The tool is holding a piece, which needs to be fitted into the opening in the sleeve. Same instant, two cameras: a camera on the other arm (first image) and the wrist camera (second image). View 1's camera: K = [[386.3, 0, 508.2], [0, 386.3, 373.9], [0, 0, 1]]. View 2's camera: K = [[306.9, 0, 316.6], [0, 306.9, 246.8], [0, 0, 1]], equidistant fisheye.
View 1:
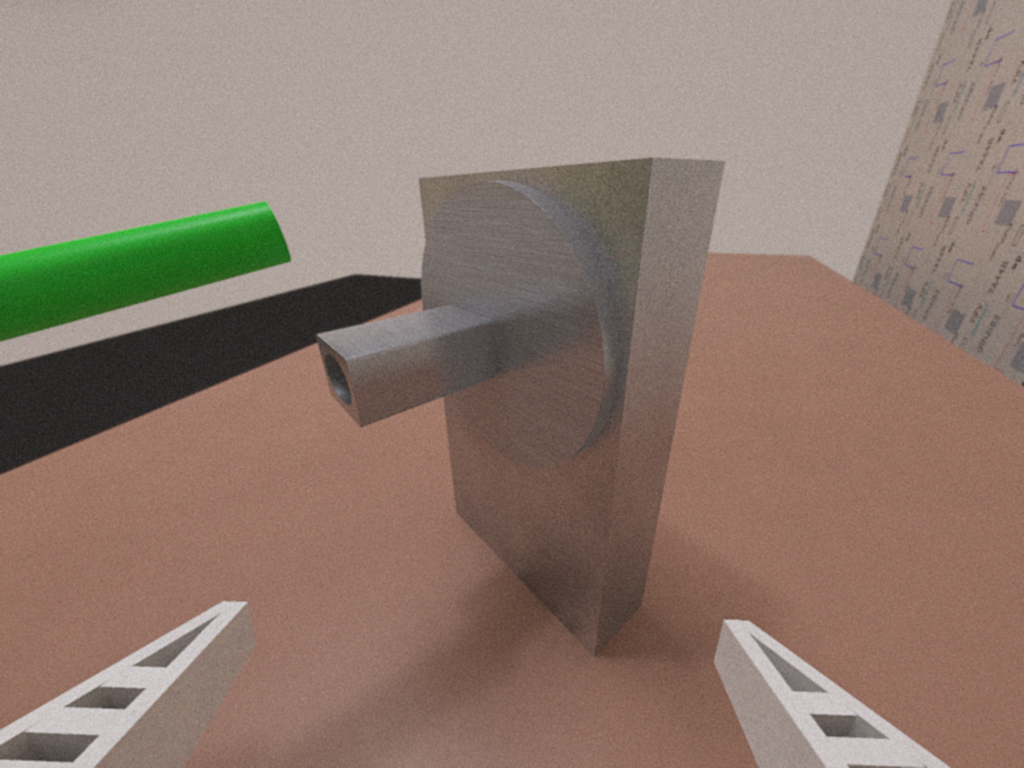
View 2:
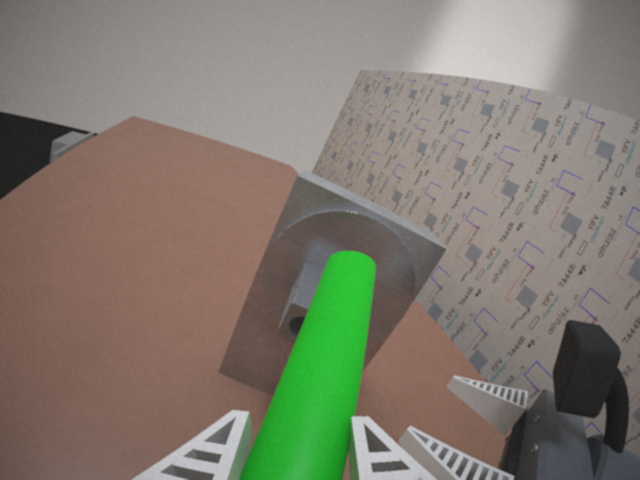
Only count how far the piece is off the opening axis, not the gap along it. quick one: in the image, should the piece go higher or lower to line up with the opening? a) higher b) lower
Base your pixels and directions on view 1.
b
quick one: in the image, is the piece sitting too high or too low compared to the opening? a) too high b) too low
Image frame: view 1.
a
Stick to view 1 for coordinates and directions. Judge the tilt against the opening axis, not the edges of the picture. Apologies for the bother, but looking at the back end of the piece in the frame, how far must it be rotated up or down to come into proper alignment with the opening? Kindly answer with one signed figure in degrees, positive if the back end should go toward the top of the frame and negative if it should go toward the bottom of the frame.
+8°
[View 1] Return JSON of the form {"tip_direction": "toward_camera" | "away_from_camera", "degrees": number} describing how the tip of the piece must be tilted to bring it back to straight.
{"tip_direction": "away_from_camera", "degrees": 6}
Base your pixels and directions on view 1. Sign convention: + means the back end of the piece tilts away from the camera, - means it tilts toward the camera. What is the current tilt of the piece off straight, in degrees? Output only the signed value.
+6
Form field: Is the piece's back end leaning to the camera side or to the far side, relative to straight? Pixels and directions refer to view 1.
The back end leans 6° to the far side.
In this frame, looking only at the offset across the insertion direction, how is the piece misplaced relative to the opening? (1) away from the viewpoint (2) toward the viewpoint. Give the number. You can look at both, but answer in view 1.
2
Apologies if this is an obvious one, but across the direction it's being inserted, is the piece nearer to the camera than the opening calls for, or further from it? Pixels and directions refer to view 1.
nearer
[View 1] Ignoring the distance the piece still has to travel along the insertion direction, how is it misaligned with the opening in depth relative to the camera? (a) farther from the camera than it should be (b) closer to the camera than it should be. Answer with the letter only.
b
